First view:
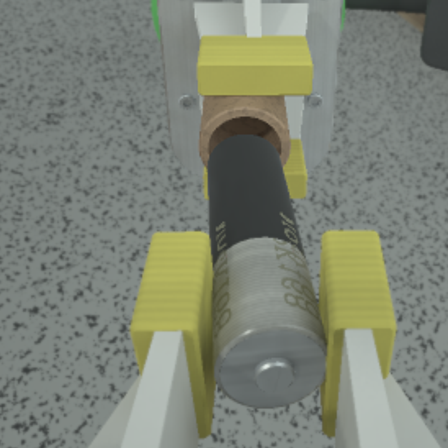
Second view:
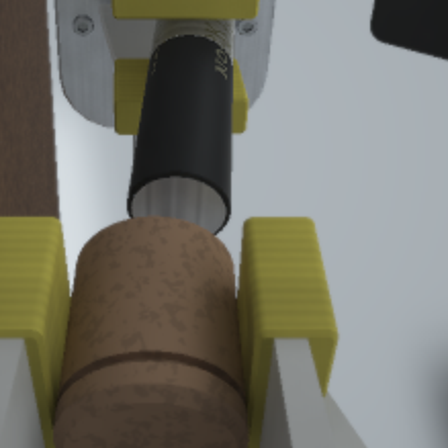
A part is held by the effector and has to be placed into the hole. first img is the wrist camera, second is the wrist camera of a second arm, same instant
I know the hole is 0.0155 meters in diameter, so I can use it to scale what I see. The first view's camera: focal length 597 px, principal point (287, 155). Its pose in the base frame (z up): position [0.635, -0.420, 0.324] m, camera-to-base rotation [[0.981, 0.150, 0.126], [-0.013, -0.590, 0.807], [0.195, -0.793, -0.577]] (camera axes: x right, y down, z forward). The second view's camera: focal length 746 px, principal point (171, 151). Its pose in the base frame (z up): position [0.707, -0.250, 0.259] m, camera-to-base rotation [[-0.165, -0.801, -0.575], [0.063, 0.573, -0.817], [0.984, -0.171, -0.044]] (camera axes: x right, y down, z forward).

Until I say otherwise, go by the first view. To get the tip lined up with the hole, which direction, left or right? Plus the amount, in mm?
0.2 mm right
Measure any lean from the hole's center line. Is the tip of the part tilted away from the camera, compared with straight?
Yes
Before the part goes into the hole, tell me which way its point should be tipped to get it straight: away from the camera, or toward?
Toward
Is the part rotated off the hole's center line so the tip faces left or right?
left
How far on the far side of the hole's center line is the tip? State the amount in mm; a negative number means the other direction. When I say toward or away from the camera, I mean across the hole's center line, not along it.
-3.0
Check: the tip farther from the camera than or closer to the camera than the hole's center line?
closer
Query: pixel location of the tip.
(244, 166)
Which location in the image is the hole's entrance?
(245, 148)
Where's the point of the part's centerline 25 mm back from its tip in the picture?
(255, 244)
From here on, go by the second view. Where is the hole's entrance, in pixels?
(155, 271)
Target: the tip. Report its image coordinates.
(178, 211)
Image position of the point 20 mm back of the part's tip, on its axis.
(186, 118)
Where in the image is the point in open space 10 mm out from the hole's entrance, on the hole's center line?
(156, 216)
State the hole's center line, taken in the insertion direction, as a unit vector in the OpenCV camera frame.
[0.00, 0.62, -0.79]
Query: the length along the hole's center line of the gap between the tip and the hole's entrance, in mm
11.2
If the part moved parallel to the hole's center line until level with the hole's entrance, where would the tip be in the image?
(179, 272)
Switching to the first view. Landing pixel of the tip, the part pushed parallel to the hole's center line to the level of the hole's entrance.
(243, 136)
